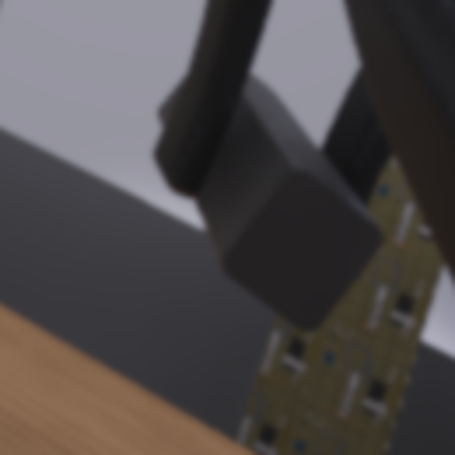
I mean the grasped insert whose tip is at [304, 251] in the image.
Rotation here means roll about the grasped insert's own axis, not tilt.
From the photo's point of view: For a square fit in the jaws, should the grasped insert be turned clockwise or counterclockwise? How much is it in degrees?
Counterclockwise, 14 deg

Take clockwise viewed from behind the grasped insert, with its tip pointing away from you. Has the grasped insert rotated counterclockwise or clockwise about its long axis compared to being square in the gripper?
Counterclockwise
